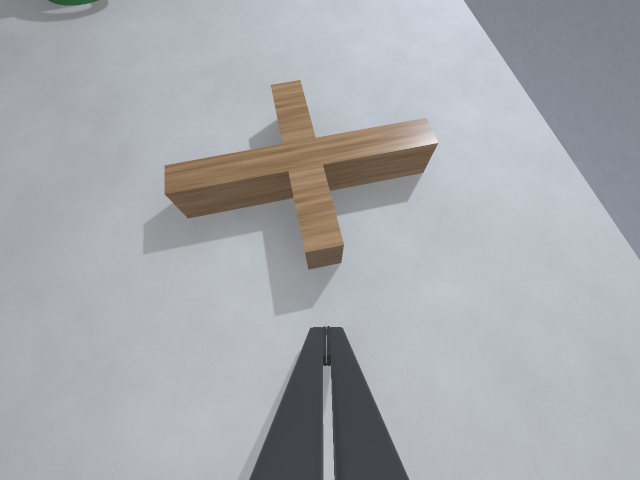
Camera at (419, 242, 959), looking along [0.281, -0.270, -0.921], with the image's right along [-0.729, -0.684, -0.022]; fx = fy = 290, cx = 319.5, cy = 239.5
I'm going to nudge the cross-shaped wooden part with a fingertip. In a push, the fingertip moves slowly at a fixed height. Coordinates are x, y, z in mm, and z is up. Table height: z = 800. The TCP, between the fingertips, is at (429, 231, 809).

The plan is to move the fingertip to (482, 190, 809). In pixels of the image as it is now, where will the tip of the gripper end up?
(307, 212)

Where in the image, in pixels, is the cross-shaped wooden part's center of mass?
(304, 169)

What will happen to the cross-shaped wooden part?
It slides along with almost no turn.
